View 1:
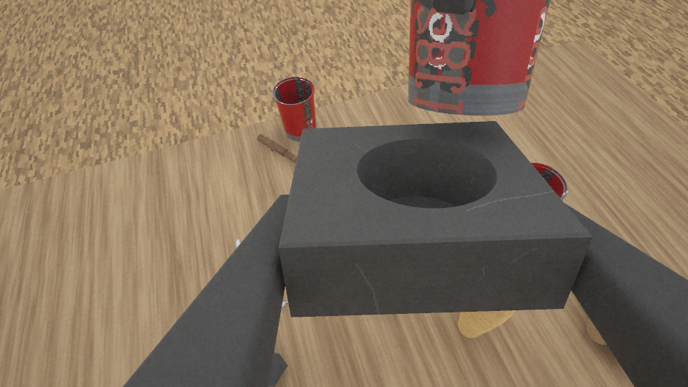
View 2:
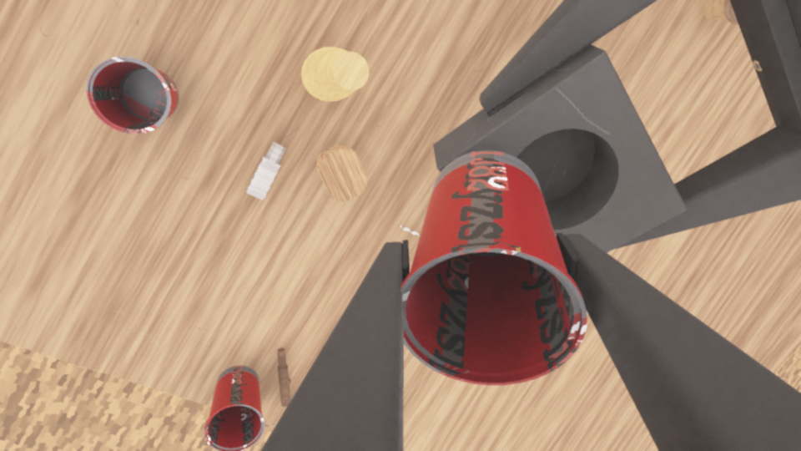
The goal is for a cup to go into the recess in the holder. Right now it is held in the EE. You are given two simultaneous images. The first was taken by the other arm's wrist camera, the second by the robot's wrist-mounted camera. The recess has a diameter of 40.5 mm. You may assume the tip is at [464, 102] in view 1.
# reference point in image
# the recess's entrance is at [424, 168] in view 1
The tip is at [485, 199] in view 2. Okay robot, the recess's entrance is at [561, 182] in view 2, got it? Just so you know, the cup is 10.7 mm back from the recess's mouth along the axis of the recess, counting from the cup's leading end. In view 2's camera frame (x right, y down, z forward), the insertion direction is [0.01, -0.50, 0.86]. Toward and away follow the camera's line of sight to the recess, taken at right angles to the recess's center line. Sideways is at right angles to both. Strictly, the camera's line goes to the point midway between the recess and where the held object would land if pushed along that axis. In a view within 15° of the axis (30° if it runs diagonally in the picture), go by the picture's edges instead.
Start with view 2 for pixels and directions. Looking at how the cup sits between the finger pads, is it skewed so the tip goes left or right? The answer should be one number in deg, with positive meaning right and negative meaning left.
8
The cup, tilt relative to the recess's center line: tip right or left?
right
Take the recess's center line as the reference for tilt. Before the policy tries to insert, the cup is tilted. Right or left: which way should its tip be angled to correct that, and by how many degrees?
Left, 9 degrees
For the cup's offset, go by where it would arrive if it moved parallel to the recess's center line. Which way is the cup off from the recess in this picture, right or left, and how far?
Left, 26 mm
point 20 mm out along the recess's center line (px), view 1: [430, 103]
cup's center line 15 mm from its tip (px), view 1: [470, 54]
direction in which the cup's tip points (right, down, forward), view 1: [0.00, 0.90, 0.43]
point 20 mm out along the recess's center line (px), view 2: [580, 208]
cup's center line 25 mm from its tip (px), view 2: [485, 241]
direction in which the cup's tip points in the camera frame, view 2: [0.15, -0.55, 0.82]
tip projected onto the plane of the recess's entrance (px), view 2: [480, 186]
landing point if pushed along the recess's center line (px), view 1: [460, 131]
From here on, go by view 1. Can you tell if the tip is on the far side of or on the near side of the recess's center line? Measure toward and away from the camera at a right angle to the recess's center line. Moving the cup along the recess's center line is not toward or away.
far side
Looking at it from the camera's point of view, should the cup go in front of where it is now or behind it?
front
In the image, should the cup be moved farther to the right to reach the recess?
No
